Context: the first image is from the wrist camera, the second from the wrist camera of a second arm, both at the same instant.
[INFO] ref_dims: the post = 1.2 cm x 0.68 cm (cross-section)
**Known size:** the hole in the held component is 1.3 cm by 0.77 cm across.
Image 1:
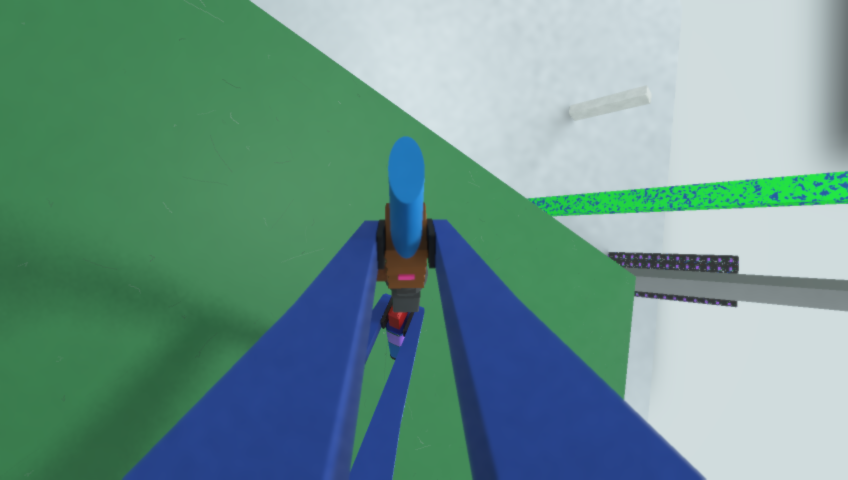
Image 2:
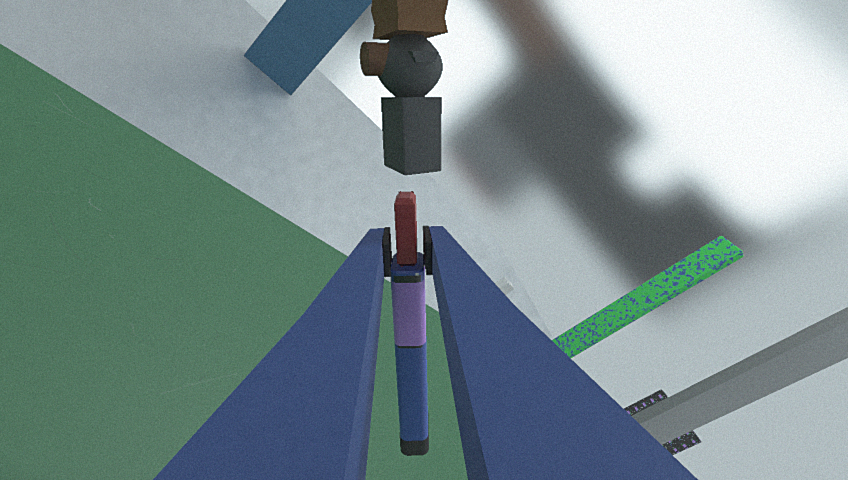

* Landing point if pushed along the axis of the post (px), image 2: [412, 190]
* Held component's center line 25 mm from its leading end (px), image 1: [405, 277]
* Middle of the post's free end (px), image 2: [405, 194]
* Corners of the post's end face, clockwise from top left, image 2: [398, 190], [413, 190], [412, 198], [396, 198]
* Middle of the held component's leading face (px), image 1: [405, 295]

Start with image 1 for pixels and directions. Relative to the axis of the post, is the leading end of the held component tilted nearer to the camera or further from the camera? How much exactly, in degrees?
Further, 1°
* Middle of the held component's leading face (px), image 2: [411, 168]
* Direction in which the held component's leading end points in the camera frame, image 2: [0.01, 0.92, 0.38]
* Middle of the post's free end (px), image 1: [398, 306]
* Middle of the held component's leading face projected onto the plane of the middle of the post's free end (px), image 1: [405, 300]
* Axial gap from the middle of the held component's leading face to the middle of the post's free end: 7.6 mm
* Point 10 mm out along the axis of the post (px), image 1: [397, 299]
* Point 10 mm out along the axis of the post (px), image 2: [403, 163]
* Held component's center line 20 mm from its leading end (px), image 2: [410, 104]

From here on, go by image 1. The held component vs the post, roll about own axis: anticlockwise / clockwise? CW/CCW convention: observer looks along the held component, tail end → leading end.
Anticlockwise

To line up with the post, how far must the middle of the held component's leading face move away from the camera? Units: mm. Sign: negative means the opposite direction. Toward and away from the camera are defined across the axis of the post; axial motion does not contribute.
-3.3

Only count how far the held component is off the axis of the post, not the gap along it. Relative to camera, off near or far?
Far

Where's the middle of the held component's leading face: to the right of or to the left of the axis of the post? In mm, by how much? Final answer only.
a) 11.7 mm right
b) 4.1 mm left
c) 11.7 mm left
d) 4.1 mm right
d

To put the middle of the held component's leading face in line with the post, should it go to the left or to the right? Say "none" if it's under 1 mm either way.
Left

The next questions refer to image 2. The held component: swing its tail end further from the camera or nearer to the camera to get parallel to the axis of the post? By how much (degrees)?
Further, 1°

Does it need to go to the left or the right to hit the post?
left
